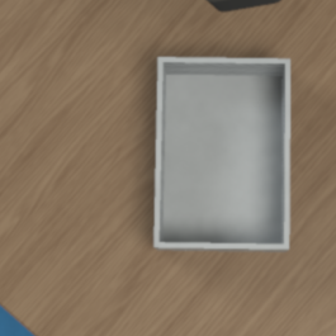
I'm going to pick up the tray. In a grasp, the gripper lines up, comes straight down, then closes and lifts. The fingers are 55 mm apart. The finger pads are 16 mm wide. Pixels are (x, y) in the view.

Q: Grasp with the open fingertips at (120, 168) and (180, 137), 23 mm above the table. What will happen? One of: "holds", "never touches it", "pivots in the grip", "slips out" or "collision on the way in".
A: holds
